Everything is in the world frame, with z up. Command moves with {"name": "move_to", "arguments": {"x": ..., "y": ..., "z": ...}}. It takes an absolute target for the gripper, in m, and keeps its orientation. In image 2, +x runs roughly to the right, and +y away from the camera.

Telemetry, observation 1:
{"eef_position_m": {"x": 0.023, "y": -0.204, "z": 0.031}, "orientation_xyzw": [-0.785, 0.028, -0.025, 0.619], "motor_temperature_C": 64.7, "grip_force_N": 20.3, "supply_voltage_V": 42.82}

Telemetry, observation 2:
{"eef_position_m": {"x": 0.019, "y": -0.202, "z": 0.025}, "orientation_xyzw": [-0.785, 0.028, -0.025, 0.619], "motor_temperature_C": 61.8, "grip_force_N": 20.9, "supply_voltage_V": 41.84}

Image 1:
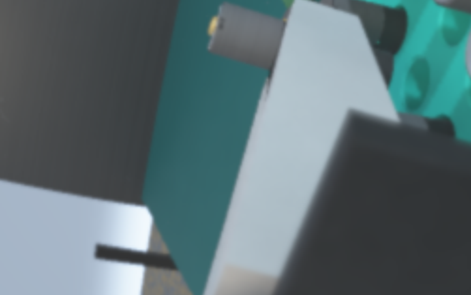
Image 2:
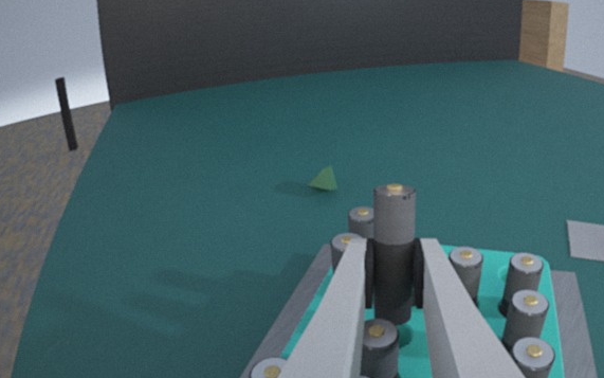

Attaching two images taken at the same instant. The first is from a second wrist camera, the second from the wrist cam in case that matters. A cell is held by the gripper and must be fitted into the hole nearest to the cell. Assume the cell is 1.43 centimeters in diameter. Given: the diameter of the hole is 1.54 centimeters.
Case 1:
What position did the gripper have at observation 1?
{"x": 0.023, "y": -0.204, "z": 0.031}

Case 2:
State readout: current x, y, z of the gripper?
{"x": 0.019, "y": -0.202, "z": 0.025}

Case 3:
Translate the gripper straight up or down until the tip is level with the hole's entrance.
{"name": "move_to", "arguments": {"x": 0.019, "y": -0.202, "z": 0.015}}
